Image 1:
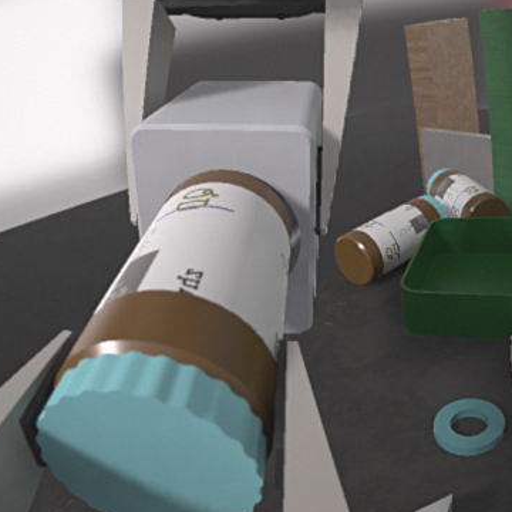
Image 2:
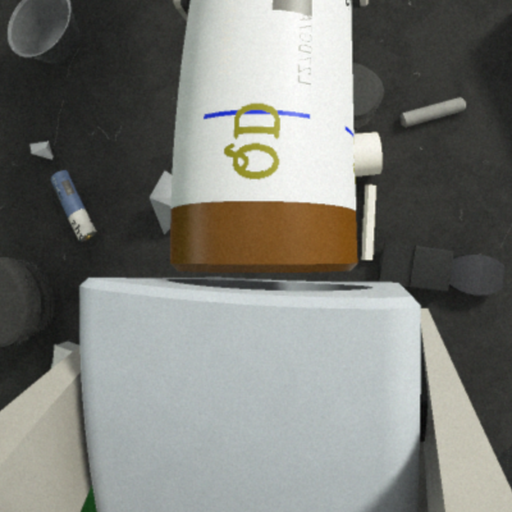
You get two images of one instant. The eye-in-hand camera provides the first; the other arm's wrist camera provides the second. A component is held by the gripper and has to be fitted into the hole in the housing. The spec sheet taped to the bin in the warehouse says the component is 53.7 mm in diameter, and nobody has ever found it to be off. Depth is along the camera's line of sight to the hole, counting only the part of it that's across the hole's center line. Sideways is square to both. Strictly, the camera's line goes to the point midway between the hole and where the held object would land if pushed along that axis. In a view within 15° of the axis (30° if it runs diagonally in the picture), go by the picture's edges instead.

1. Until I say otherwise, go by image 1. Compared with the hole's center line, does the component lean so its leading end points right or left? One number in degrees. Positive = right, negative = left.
-2

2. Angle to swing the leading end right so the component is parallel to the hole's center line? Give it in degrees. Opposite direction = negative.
2

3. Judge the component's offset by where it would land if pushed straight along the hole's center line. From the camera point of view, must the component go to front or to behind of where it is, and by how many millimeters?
To behind, 5.6 mm

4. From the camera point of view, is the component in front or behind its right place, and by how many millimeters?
In front, 5.6 mm

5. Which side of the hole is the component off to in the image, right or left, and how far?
Left, 2.2 mm

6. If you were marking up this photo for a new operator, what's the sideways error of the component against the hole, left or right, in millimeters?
Left, 2.2 mm

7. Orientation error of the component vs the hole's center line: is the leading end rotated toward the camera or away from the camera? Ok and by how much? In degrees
away, 1°

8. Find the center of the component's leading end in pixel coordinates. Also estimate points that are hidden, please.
(226, 229)

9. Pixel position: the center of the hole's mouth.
(228, 238)

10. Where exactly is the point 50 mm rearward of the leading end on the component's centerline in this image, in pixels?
(203, 294)

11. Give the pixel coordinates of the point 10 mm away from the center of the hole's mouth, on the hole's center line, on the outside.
(224, 249)

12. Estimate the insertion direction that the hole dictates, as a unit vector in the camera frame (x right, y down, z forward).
[0.07, -0.33, 0.94]

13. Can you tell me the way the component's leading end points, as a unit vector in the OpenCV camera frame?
[0.03, -0.33, 0.94]

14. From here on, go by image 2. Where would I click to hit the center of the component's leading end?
(264, 271)

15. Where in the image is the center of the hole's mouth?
(269, 285)

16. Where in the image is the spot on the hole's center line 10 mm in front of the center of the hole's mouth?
(270, 251)

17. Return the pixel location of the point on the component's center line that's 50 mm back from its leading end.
(265, 104)

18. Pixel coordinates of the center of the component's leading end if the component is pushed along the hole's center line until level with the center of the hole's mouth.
(263, 285)

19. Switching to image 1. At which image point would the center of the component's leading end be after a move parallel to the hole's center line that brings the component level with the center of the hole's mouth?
(228, 225)
